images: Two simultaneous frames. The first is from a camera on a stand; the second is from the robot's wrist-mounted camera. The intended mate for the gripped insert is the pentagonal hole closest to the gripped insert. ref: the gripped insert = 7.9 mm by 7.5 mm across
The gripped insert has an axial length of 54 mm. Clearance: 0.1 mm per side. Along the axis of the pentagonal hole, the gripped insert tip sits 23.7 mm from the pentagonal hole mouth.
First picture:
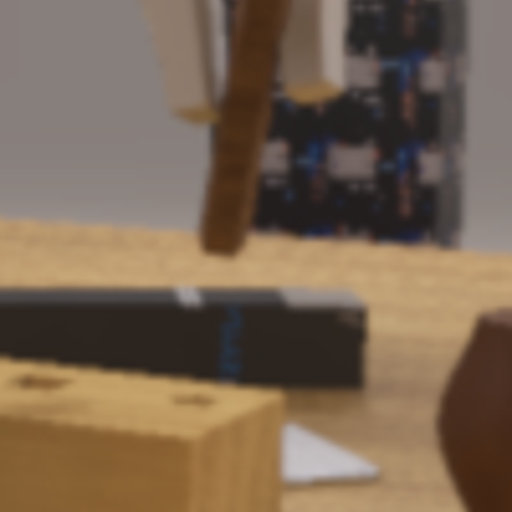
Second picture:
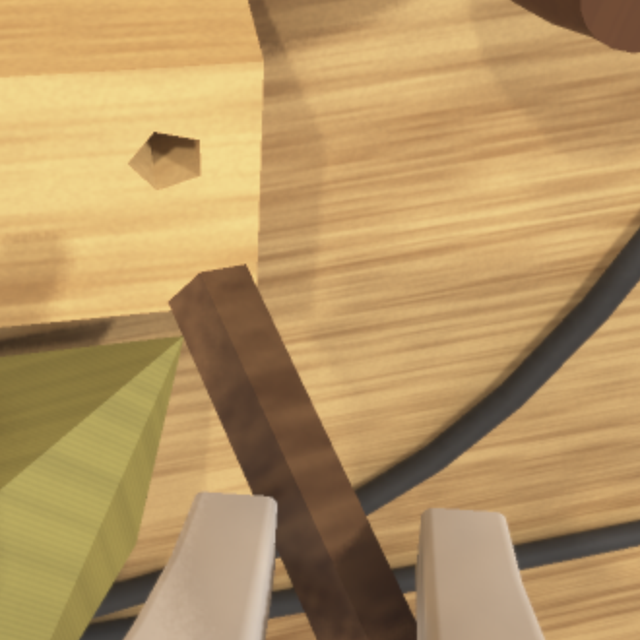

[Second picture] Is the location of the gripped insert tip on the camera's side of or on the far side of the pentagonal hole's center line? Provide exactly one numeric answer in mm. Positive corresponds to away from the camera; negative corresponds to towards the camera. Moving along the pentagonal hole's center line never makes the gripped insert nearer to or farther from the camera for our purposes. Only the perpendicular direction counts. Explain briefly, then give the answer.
The second picture: tip at (209, 287), pentagonal hole at (167, 160)
The first picture: tip at (220, 246), pentagonal hole at (194, 400)
Let g be the gap along the axis, d the offset away from the second picture's camera, and s the offset to the right in the second picture
s ≈ 2.1 mm
In the second picture it looks 12.1 mm out along the axis: 0.65 g + 0.76 d - 0.01 s = 12.1
In the first picture it looks 23.9 mm out along the axis: 0.98 g - 0.2 d - 0.06 s = 23.9
Solving: g = 23.6 mm, d = -4.3 mm
Final answer: -4.3

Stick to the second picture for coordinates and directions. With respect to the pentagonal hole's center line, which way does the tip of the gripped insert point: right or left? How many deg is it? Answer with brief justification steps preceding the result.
Tip at (209, 287)
30 mm back along its center line: (348, 590)
If it were straight, that would be at (259, 572)
The difference has a component of 90.9 px right
At about 12.66 px/mm, that's 90.9 / 12.66 = 7.2 mm
Its rear end leans asin(7.2 / 30) = 14° that way, so its tip points left
Final answer: Left, 14°

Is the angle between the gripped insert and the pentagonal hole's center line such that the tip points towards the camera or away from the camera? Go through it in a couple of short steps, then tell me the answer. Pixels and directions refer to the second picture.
If it were straight, the gripped insert would be seen about 46° from end-on
It's seen about 67° from end-on
Its rear end leans 67 - 46 = 21° away from the camera, so its tip points towards the camera
Final answer: Towards

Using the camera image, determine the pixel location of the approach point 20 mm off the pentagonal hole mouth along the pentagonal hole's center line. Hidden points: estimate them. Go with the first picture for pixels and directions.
(198, 273)

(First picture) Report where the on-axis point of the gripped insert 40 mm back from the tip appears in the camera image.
(260, 20)

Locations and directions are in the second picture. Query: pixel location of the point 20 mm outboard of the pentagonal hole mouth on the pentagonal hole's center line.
(188, 293)

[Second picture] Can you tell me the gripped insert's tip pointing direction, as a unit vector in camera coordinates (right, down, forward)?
[-0.42, -0.82, 0.38]

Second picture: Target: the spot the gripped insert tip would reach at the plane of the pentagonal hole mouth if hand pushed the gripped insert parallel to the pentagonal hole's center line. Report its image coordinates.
(182, 127)

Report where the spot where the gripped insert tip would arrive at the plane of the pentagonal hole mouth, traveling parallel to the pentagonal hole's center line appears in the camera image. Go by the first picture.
(216, 396)

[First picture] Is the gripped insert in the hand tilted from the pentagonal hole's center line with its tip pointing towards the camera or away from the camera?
Away

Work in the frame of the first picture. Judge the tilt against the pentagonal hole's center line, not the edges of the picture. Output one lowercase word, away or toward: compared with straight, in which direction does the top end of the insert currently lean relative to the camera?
toward
